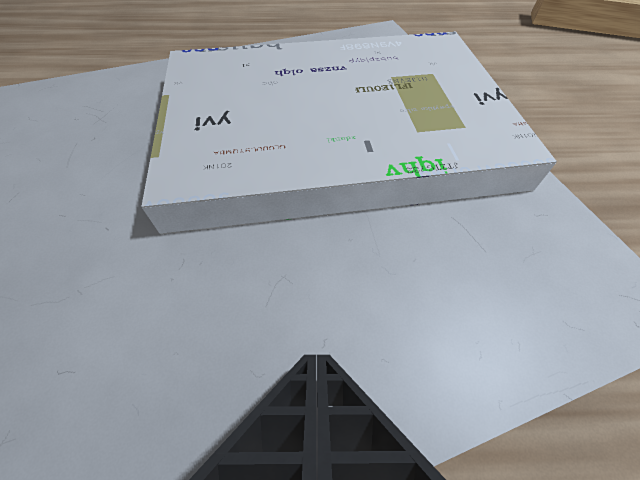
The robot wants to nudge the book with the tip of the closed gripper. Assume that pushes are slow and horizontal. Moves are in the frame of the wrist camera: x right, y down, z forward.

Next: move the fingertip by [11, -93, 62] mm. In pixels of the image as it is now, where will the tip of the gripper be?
[338, 148]

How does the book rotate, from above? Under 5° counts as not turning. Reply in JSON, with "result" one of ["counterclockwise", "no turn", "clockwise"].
{"result": "no turn"}

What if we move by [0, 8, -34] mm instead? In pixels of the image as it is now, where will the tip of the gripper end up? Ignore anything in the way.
[315, 447]

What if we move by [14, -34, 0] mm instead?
[356, 267]

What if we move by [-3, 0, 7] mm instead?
[309, 356]
